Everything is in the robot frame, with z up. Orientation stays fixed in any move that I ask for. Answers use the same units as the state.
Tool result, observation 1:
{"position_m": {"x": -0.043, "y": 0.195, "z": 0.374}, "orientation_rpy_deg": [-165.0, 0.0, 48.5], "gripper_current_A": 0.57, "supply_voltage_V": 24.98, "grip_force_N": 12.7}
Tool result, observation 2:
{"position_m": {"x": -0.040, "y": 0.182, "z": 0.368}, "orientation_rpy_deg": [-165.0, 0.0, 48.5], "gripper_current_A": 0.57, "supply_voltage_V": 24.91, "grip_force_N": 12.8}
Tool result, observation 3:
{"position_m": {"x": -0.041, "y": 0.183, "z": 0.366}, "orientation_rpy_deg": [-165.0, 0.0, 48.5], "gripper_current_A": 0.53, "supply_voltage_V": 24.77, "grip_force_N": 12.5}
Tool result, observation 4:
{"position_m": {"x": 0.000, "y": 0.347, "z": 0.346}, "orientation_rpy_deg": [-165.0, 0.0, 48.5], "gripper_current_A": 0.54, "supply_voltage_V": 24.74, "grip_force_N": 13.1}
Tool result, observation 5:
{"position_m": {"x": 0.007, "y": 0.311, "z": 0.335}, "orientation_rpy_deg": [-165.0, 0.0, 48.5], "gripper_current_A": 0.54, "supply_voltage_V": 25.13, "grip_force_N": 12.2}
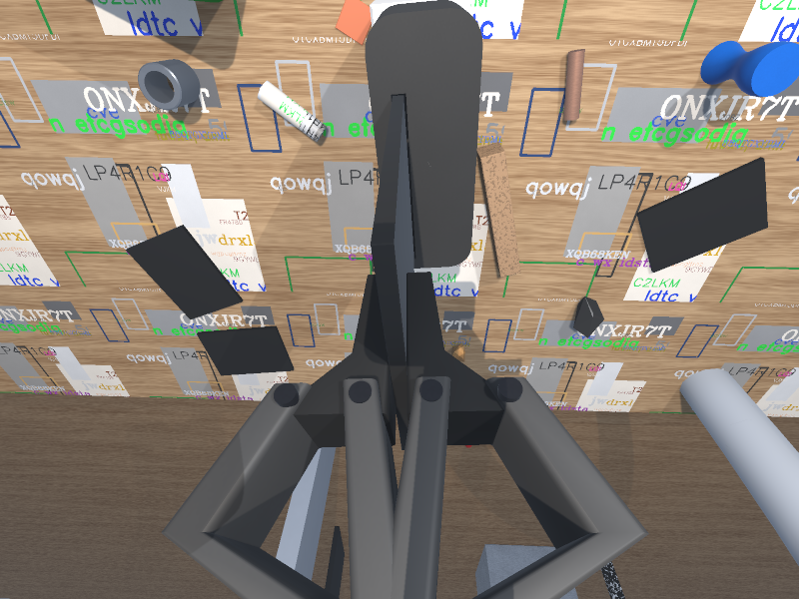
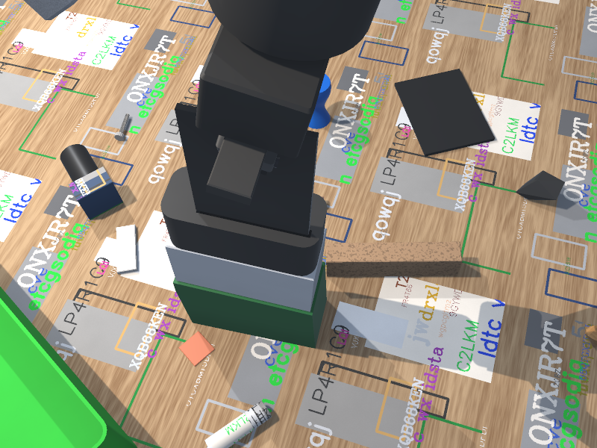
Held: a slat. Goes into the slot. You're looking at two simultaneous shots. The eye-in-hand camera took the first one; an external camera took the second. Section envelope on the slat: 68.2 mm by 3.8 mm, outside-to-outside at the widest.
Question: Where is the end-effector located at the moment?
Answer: {"x": 0.007, "y": 0.311, "z": 0.335}
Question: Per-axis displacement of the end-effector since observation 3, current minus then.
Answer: {"x": 0.048, "y": 0.128, "z": -0.031}
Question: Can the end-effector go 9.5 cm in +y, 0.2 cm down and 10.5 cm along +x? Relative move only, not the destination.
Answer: {"x": 0.105, "y": 0.095, "z": -0.002}
